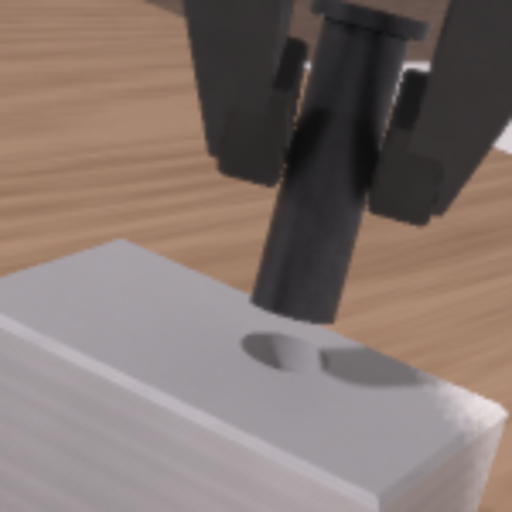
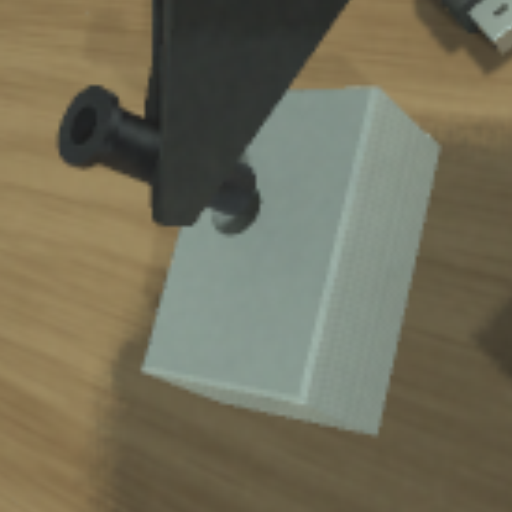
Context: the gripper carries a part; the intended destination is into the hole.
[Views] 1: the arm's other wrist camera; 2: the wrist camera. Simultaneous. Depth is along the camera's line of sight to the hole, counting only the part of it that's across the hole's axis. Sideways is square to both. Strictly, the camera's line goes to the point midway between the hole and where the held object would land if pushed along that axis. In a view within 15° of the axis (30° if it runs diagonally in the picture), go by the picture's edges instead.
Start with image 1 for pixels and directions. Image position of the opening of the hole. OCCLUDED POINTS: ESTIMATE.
(285, 352)
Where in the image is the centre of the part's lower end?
(292, 311)
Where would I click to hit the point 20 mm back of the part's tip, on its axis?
(338, 134)
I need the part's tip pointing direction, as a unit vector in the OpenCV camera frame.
[-0.24, 0.96, 0.16]
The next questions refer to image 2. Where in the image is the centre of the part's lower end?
(235, 189)
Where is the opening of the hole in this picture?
(235, 207)
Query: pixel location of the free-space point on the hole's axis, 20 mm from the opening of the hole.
(171, 166)
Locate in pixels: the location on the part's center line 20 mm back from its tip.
(149, 153)
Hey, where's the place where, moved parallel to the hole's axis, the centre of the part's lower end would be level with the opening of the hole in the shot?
(255, 202)
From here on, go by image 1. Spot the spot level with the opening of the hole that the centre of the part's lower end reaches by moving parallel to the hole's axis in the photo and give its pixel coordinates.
(278, 365)
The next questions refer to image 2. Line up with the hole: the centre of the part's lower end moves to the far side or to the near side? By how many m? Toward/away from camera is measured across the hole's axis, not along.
0.0030 m to the far side
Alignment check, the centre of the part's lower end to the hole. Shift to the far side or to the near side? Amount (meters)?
0.0030 m to the far side
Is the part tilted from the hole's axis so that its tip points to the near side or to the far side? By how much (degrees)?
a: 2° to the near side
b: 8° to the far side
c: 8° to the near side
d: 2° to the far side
c
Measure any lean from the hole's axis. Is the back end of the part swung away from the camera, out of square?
Yes
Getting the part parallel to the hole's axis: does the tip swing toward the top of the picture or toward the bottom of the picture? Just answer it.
down
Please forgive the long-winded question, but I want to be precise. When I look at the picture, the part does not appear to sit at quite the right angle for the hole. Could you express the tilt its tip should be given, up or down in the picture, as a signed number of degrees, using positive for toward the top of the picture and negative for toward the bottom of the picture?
-8°
